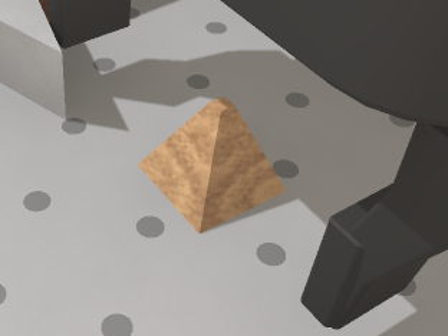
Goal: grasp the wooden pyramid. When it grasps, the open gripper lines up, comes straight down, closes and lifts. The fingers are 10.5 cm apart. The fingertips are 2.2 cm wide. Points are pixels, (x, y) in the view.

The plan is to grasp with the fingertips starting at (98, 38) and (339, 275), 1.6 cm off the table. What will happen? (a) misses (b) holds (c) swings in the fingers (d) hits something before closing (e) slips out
b
